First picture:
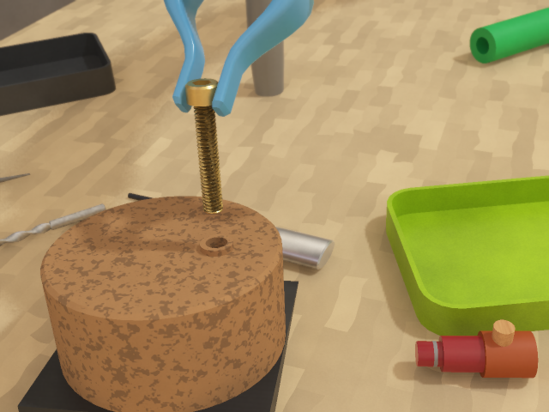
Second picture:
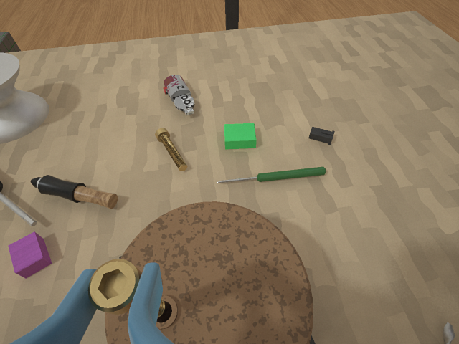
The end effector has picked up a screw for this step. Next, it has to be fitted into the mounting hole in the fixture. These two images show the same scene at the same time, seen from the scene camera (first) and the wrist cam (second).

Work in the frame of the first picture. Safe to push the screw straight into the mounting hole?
Yes. It's lined up and straight, so push it straight in.
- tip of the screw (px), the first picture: [213, 209]
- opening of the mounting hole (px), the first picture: [216, 242]
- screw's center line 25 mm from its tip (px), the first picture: [208, 150]
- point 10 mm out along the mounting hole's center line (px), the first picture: [214, 220]
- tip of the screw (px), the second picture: [155, 307]
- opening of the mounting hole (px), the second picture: [162, 311]
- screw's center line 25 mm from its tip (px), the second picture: [139, 298]
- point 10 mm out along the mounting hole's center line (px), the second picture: [157, 309]
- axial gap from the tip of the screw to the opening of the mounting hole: 14.8 mm
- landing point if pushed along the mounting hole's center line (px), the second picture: [162, 311]
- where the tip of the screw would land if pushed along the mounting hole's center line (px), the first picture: [216, 242]

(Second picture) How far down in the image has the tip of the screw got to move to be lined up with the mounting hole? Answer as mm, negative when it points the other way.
0.1
